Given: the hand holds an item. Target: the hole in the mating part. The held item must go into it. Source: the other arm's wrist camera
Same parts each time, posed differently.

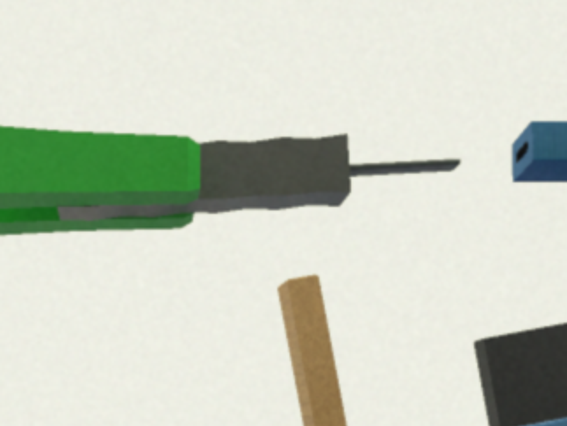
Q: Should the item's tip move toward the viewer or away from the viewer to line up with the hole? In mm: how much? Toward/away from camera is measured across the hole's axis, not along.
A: 0.5 mm away
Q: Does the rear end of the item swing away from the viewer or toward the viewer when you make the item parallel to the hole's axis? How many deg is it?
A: 1.4° away
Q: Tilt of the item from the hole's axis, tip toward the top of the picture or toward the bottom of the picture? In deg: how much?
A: 3.5° up
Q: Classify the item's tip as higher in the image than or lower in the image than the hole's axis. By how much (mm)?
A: 1.3 mm lower
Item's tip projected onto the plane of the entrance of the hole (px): (522, 165)
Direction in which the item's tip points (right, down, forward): [1.00, -0.06, 0.03]

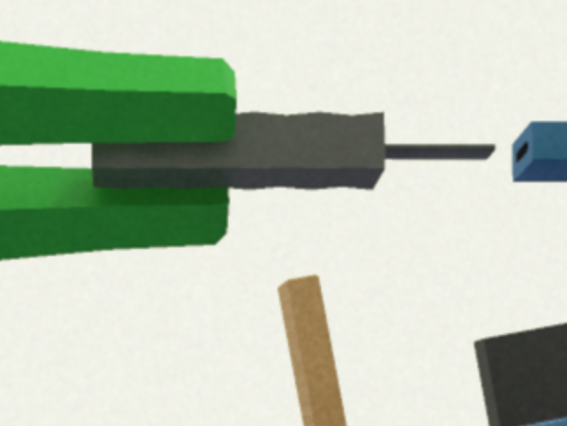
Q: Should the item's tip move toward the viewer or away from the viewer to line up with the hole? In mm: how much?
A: 0.0 mm
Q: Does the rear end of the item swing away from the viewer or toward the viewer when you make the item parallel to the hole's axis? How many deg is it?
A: 0.1° toward
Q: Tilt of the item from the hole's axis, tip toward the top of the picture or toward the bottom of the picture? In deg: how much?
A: 0.4° up
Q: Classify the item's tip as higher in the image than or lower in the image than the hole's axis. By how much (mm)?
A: 0.0 mm
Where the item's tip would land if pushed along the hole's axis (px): (522, 152)
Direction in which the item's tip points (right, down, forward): [1.00, 0.00, 0.02]

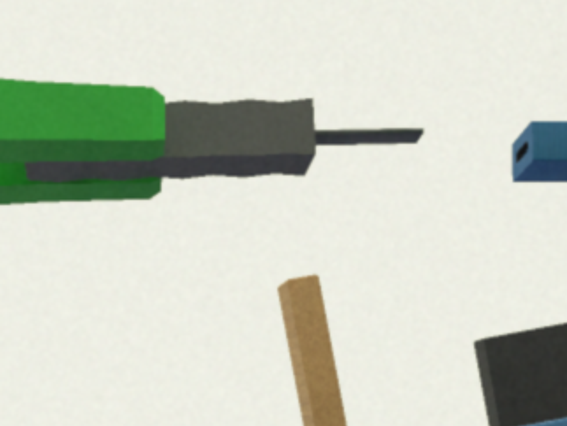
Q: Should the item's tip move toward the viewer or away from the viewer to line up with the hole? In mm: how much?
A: 2.4 mm toward
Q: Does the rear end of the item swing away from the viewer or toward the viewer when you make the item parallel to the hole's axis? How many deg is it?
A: 2.4° away
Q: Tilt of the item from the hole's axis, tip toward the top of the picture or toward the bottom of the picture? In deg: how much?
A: 1.6° up
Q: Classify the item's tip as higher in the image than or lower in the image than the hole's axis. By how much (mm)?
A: 1.6 mm higher
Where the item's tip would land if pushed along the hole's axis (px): (516, 136)
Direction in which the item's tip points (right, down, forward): [1.00, -0.04, 0.06]

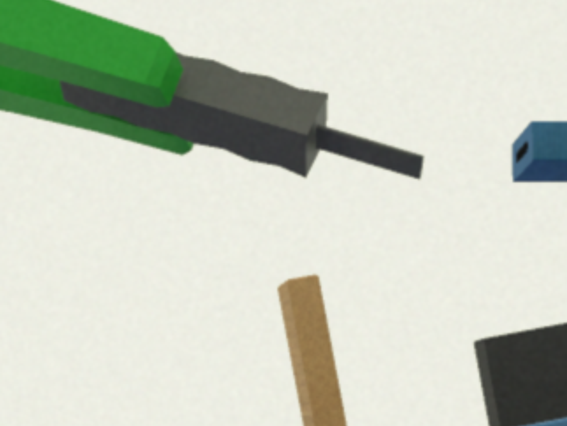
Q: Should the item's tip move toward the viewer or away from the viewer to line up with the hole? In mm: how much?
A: 0.7 mm toward
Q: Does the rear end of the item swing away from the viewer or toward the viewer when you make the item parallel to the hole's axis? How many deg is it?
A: 20.7° toward
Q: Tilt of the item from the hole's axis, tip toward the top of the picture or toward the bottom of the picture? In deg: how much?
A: 15.5° down
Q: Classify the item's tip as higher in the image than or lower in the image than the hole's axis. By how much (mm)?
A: 1.7 mm lower
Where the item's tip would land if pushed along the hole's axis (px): (518, 168)
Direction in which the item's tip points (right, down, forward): [0.91, 0.35, -0.24]

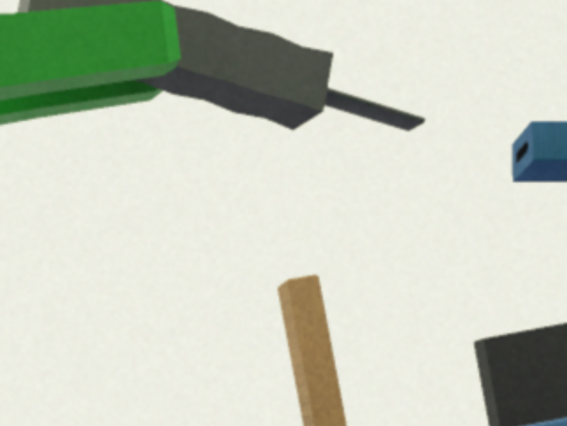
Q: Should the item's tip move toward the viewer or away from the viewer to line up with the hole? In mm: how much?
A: 2.0 mm away
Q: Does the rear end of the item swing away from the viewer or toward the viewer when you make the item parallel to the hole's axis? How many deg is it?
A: 13.9° away
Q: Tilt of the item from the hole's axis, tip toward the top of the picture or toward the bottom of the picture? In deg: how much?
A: 14.6° down
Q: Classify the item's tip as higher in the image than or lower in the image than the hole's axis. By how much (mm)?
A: 2.7 mm higher
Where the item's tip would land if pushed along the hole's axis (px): (529, 125)
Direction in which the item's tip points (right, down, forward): [0.93, 0.18, 0.31]

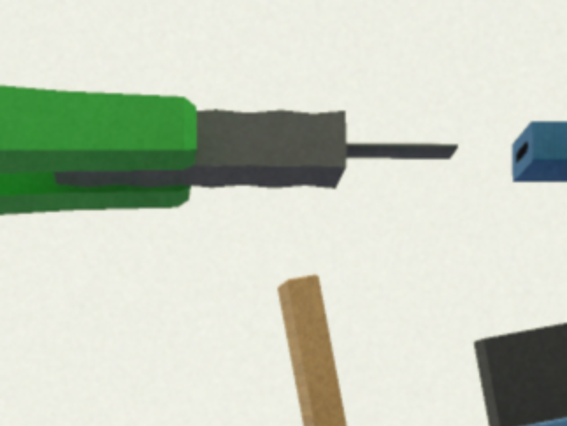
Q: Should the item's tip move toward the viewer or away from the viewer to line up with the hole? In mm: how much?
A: 0.0 mm
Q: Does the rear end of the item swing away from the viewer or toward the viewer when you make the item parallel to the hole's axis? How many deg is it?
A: 0.0°
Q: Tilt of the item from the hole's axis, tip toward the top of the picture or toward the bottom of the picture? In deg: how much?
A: 0.0°
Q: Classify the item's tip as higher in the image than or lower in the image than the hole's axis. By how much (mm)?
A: 0.0 mm
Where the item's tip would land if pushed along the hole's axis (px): (521, 152)
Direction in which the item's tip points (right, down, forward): [1.00, 0.00, 0.02]
